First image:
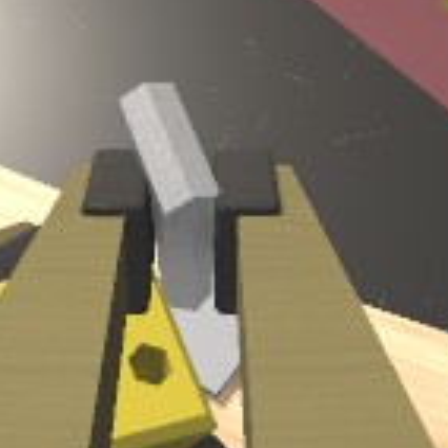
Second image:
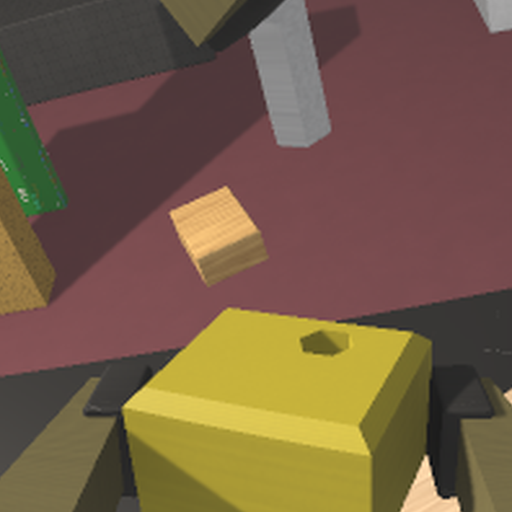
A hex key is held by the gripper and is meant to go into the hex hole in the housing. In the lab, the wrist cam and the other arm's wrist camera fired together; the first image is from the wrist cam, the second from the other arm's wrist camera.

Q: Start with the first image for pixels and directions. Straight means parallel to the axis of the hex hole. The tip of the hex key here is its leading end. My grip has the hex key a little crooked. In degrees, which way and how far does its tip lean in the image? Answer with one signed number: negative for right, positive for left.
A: -20.3°

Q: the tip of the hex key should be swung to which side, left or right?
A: left

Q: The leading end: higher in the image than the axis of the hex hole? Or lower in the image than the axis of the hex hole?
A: Lower

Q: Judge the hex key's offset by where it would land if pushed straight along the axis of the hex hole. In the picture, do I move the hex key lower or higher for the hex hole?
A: Move it higher in the picture.

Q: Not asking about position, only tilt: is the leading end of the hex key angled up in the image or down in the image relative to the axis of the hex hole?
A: Up

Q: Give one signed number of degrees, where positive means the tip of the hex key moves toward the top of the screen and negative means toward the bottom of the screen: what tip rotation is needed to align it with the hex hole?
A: -7.7
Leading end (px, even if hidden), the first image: [186, 288]
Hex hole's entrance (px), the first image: [150, 364]
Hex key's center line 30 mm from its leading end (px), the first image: [181, 188]
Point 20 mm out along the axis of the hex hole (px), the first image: [194, 310]
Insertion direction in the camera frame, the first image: [-0.34, 0.68, 0.65]
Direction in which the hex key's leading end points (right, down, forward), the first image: [0.01, 0.62, 0.78]
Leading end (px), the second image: [302, 132]
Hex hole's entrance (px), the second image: [326, 342]
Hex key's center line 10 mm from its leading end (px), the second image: [284, 56]
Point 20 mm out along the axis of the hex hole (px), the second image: [320, 193]
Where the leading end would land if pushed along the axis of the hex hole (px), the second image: [313, 358]
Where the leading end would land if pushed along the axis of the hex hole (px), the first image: [123, 370]

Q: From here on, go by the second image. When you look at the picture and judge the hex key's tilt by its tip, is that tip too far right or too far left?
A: The tip is too far right.

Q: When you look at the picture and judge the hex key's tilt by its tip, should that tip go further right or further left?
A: The tip should go further left.

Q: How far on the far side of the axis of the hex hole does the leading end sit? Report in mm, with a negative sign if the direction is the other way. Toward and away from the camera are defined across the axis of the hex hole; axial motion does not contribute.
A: -4.2

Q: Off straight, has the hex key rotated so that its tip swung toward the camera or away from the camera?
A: Away from the camera

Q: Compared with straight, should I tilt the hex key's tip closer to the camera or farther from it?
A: Closer to the camera.
